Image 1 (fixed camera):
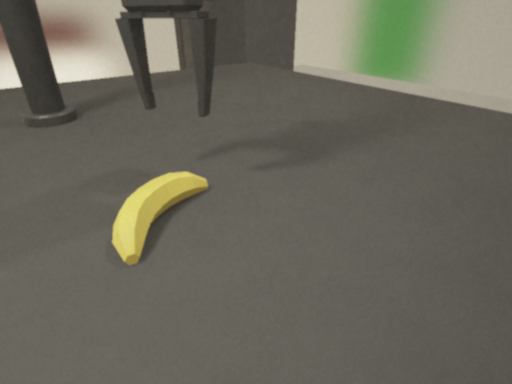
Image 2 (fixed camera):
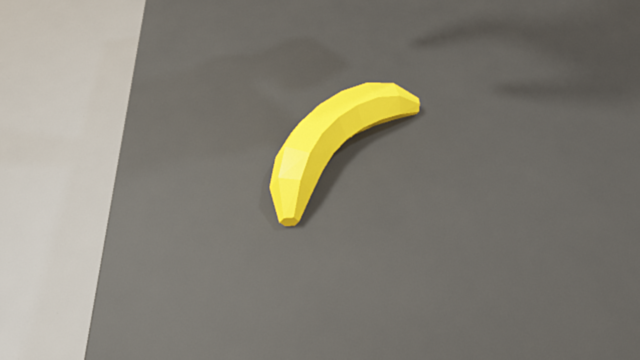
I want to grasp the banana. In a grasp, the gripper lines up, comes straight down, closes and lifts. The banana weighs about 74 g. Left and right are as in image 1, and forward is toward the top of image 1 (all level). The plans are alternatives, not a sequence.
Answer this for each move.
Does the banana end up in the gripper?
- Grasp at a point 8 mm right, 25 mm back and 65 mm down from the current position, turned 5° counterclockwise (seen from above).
No
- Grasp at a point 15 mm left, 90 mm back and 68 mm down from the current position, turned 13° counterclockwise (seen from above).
Yes
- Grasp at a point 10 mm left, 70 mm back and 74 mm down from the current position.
Yes
